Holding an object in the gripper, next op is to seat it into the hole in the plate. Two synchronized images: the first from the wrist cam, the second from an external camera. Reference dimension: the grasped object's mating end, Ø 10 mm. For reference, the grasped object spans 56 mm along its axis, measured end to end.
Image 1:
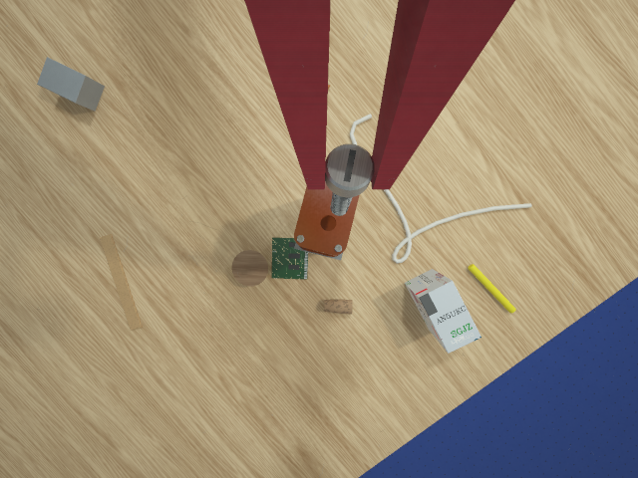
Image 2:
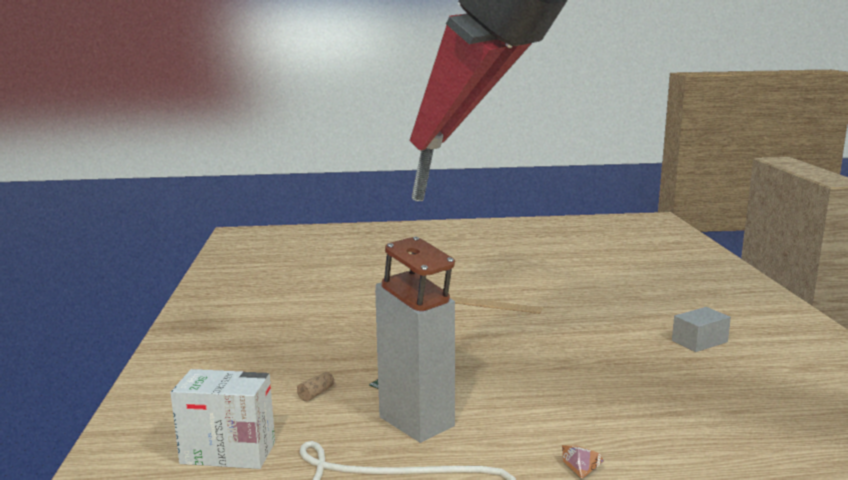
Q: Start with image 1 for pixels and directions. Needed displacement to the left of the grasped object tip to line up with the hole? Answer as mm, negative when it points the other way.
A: 4.6
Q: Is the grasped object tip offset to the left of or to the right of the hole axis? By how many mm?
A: Right, 4.6 mm
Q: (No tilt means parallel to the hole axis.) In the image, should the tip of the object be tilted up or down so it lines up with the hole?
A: up
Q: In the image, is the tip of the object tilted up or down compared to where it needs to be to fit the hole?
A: down
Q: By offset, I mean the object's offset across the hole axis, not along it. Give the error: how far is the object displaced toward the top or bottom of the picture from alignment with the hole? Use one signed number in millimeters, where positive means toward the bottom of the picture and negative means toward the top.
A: -1.5 mm
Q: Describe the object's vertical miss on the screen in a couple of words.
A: Too far up
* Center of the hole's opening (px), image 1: (328, 223)
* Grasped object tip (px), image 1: (339, 207)
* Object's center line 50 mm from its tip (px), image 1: (348, 171)
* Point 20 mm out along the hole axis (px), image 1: (329, 218)
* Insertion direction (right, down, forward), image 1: [0.00, 0.09, 1.00]
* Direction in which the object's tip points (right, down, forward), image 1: [-0.01, 0.18, 0.98]
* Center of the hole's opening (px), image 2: (413, 251)
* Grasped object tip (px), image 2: (417, 198)
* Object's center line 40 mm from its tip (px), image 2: (427, 151)
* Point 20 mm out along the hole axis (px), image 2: (415, 229)
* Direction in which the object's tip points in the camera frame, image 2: [-0.18, 0.86, 0.48]
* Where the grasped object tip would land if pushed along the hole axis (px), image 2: (411, 253)
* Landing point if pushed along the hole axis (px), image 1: (334, 221)
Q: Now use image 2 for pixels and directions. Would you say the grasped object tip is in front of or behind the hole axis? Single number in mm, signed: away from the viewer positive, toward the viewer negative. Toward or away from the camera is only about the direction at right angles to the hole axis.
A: -4.7
